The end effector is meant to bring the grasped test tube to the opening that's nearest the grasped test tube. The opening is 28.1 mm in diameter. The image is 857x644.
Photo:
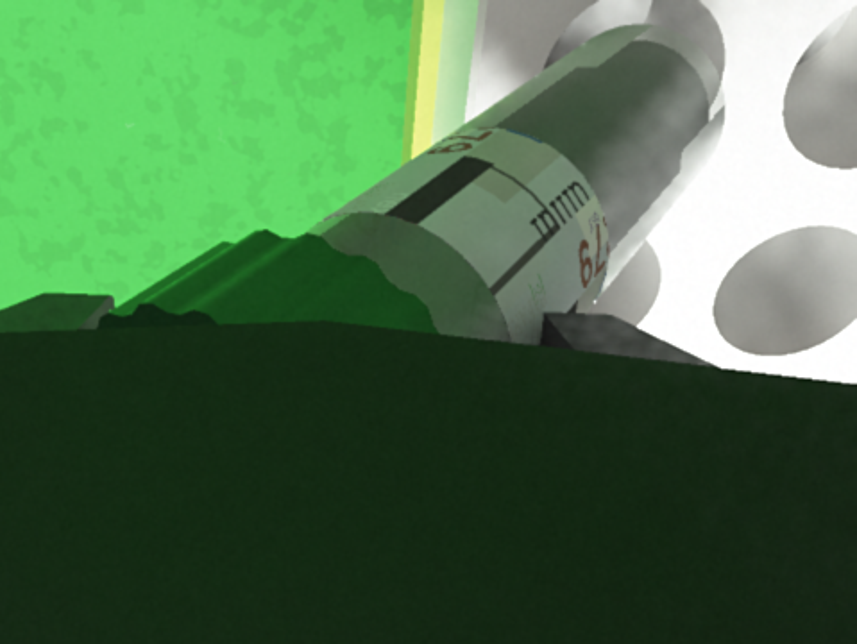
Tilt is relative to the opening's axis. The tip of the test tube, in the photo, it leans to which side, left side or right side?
right
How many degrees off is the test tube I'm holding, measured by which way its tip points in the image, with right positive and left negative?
31°
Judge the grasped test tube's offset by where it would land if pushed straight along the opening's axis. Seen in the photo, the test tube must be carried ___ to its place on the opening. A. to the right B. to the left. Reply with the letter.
A
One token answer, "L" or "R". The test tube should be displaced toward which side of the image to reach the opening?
R
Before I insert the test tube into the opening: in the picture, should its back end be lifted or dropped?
Dropped
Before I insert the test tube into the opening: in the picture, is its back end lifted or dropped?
Lifted
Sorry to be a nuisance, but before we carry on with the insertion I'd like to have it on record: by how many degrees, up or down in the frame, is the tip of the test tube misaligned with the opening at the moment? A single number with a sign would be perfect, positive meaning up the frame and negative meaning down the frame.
-2°
